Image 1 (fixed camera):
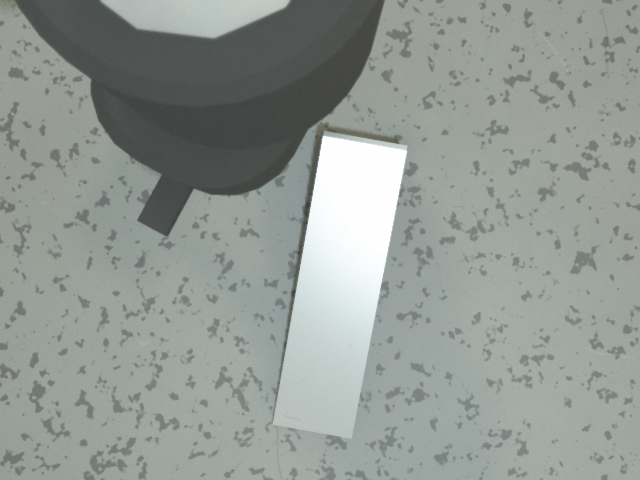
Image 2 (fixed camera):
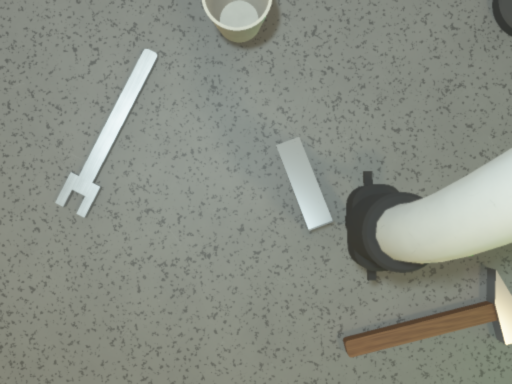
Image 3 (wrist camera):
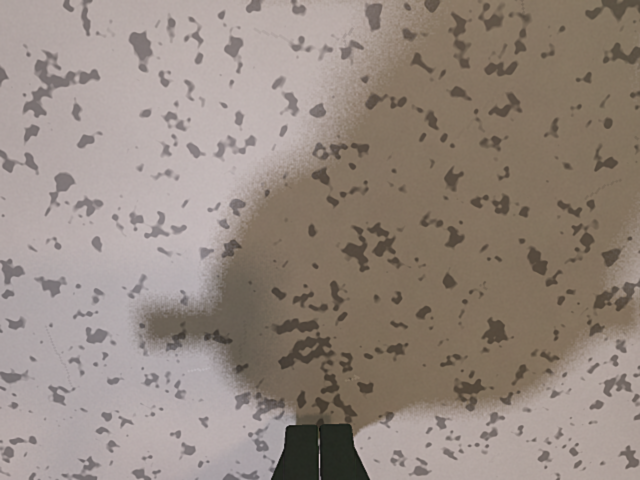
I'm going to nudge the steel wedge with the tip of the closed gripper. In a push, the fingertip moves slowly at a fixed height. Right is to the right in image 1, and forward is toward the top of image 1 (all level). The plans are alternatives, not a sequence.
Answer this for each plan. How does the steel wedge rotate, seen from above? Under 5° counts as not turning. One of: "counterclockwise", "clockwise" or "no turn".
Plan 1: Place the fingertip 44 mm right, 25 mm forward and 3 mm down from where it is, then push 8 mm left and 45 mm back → no turn
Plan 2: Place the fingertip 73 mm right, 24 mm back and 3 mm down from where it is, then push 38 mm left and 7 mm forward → counterclockwise
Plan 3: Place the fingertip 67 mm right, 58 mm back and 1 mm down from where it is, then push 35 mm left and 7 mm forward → counterclockwise
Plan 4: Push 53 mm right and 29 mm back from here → clockwise
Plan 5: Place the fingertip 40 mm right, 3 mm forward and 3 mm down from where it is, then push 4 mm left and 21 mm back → no turn
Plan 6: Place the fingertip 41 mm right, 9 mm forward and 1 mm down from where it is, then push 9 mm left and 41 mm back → no turn
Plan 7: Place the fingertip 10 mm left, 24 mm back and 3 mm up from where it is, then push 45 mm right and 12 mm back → clockwise
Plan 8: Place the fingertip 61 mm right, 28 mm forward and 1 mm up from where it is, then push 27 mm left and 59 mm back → no turn
